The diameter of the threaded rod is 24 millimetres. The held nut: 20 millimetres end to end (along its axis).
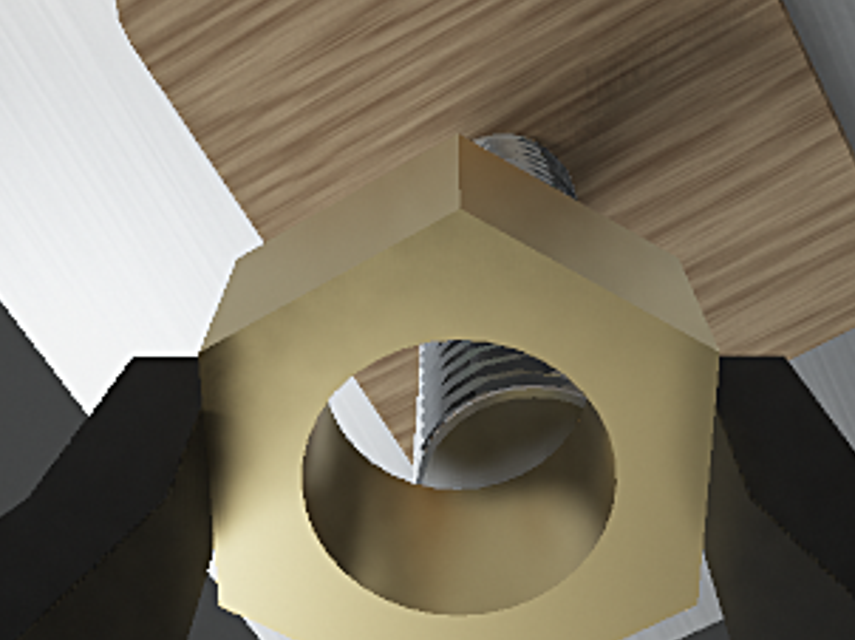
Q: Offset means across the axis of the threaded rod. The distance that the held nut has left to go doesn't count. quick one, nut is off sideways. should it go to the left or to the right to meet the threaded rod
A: to the right

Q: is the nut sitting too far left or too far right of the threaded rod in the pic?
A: too far left

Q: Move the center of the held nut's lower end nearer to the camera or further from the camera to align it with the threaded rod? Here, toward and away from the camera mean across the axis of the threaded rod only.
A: Further

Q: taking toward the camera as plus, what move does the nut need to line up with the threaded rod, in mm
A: -17 mm
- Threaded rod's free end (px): [531, 495]
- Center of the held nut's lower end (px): [457, 372]
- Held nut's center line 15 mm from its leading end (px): [458, 450]
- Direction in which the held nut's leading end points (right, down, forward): [-0.01, -0.41, 0.91]
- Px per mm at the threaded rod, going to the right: 10.1
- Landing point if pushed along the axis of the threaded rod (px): [457, 346]
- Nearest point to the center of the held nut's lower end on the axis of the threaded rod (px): [534, 526]
